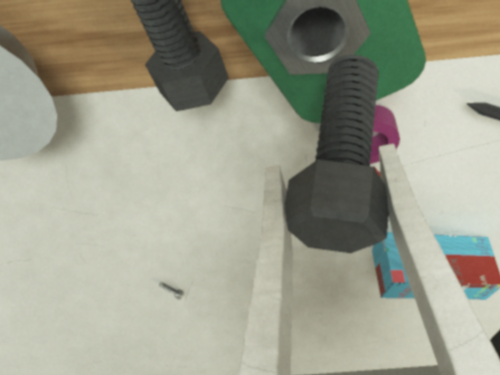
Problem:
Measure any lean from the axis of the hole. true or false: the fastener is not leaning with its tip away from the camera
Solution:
true

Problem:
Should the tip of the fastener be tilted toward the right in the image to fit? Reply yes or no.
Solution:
no

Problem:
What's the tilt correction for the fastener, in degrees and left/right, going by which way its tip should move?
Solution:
15° left

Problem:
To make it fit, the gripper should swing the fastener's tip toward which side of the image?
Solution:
Left

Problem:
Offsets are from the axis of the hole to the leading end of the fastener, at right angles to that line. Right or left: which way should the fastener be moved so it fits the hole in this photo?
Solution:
left

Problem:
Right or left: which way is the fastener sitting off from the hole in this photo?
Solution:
right

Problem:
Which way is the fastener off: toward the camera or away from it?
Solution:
Away from the camera, 9.7 mm.
